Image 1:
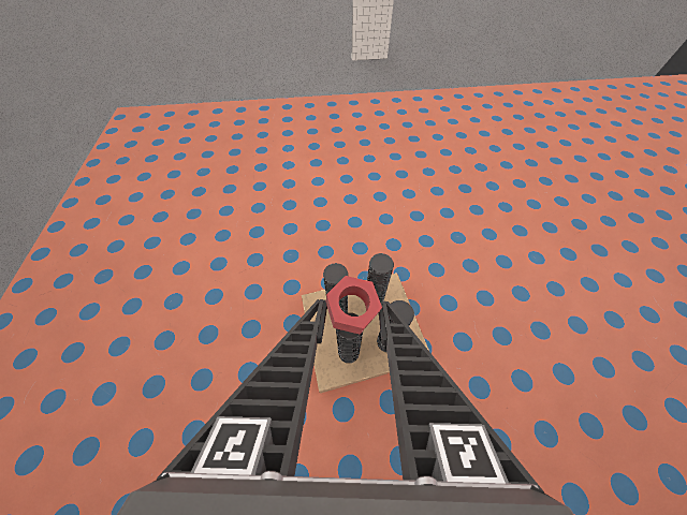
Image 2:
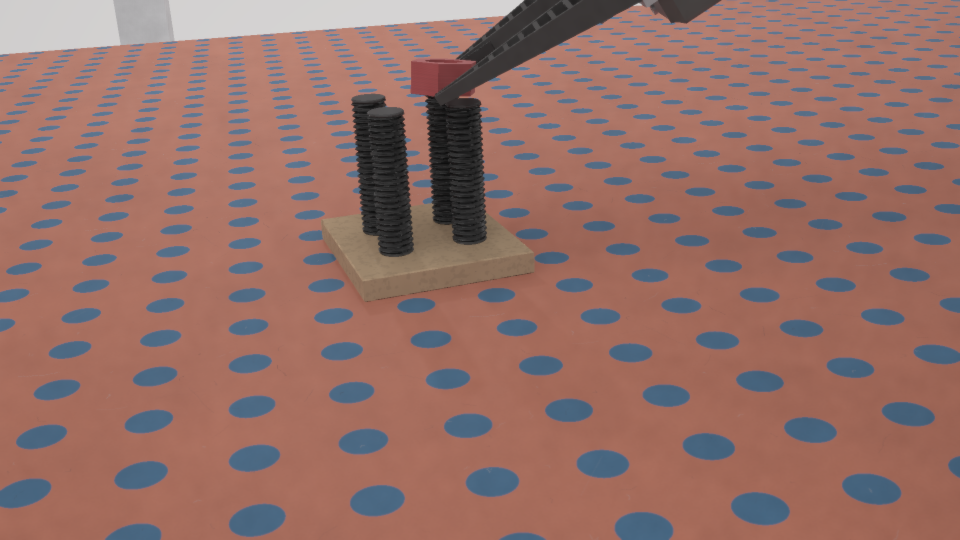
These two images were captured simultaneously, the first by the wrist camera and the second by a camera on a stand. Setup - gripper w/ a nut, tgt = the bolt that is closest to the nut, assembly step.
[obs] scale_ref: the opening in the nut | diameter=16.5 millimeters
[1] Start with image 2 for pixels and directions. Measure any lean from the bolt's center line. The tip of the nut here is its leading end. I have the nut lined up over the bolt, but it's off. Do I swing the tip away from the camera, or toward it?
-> Away from the camera.

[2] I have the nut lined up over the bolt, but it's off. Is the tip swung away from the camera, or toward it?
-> Toward the camera.

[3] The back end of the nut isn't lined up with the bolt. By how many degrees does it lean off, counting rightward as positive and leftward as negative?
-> +5°

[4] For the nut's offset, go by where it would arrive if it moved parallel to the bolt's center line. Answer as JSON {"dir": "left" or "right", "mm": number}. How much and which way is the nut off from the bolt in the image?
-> {"dir": "left", "mm": 8.3}
